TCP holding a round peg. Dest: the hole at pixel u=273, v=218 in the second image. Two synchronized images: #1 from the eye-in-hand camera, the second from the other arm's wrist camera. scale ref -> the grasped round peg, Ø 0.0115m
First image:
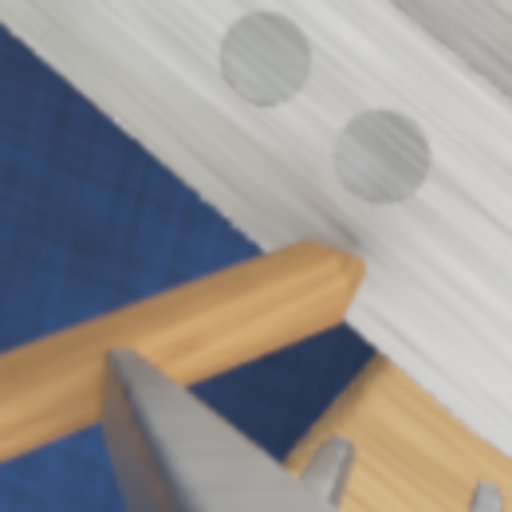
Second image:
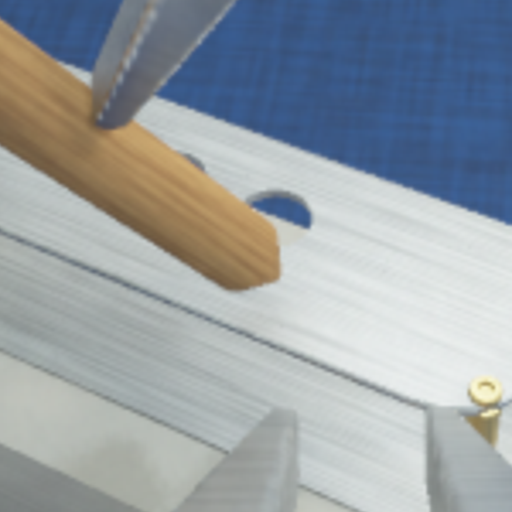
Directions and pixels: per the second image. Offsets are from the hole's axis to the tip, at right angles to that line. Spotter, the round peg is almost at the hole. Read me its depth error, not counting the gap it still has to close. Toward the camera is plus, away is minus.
+13.7 mm
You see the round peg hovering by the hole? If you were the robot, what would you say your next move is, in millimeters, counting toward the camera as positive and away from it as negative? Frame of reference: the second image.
-13.7 mm
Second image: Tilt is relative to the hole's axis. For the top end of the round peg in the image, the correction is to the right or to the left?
right
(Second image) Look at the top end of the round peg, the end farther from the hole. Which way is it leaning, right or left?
Left
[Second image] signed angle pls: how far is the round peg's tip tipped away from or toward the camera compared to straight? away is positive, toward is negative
+7.5°
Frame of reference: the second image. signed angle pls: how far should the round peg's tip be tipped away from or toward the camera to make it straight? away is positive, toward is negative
-7.5°
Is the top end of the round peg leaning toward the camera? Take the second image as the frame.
Yes
